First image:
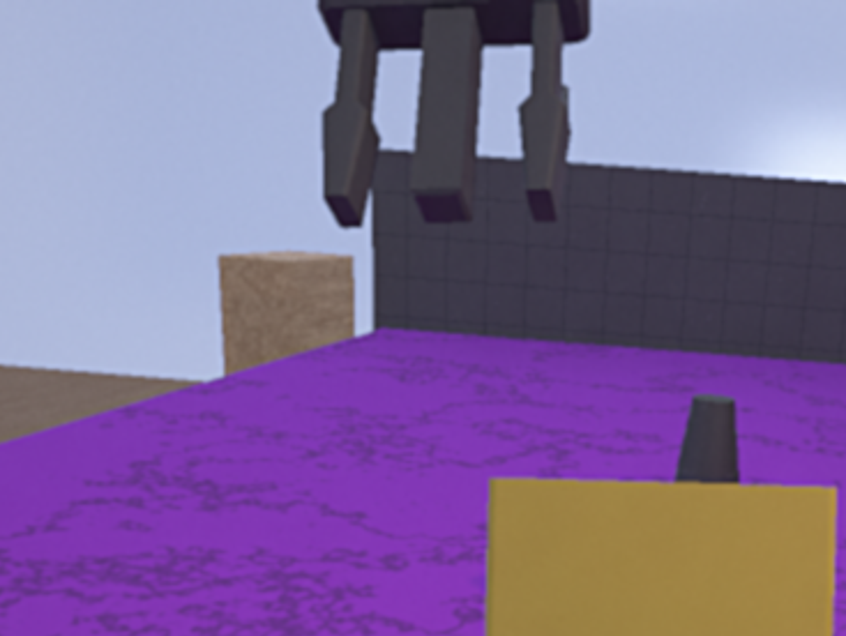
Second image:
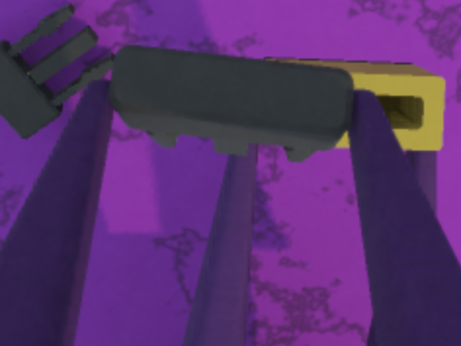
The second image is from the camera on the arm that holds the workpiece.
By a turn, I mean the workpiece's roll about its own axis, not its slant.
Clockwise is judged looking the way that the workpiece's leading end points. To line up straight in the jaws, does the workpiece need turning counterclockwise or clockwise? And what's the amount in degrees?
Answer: 5 degrees counterclockwise
